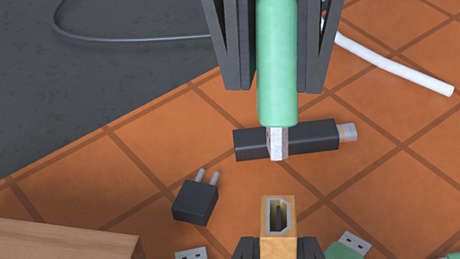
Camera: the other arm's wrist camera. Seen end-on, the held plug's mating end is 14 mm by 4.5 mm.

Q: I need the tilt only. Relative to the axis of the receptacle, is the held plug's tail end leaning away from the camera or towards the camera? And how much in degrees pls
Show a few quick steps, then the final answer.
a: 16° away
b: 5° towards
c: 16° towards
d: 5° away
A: If it were straight, the held plug would be seen about 57° from end-on
It's seen about 73° from end-on
Its tail end leans 73 - 57 = 16° away from the camera, so its tip points towards the camera
So: a
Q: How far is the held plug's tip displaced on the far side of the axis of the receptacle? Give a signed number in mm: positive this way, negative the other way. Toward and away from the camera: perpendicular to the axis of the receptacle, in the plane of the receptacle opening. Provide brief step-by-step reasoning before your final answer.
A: Tip at (277, 153), receptacle at (278, 215)
Gap along the axis ≈ 23.7 mm
Pushed straight in, it lands at (277, 222)
Its miss has a component of 6.9 px towards the camera
Scale that way ≈ 2.22 px/mm
Offset = 6.9 / 2.22 = 3.1 mm
So: -3.1
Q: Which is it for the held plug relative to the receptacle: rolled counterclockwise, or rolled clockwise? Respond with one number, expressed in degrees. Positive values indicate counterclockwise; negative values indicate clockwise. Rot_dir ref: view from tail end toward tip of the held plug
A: 6
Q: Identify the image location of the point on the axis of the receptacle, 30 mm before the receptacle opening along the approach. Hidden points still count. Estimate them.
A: (278, 126)
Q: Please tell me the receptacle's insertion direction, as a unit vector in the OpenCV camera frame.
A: [0.00, 0.81, 0.59]
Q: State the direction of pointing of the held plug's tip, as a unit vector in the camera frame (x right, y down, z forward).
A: [0.01, 0.94, 0.33]
